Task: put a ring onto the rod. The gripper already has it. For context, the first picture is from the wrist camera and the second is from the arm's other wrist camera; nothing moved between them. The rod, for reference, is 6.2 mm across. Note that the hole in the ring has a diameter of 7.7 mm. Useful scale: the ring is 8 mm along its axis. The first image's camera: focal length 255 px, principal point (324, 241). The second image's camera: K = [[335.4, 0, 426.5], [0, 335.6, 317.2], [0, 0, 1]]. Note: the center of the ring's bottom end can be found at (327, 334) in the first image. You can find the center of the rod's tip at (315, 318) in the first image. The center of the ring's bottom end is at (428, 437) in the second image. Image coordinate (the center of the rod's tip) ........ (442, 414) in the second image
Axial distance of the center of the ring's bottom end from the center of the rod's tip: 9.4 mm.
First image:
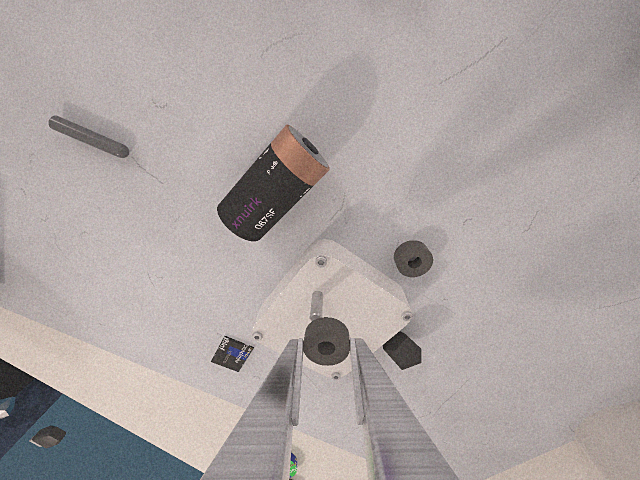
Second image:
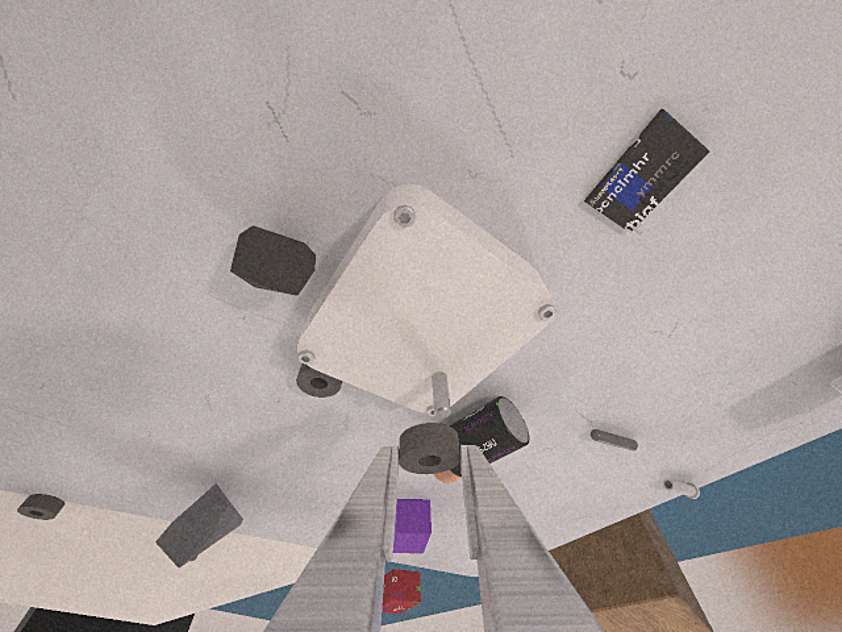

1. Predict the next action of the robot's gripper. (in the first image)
Swing the ring's rear end 4° away from the viewer, pivoting on its leading end. Move the ring 5.6 mm to the left. Then push it straight on.
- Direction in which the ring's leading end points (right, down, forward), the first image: [0.05, -0.38, 0.92]
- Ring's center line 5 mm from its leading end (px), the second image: (429, 452)
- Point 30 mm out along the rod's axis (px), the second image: (450, 500)
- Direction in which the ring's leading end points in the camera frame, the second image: [-0.06, -0.67, 0.74]
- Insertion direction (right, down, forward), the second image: [-0.04, -0.62, 0.79]
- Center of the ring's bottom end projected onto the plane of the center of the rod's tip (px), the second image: (427, 414)
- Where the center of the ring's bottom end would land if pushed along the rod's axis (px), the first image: (327, 319)
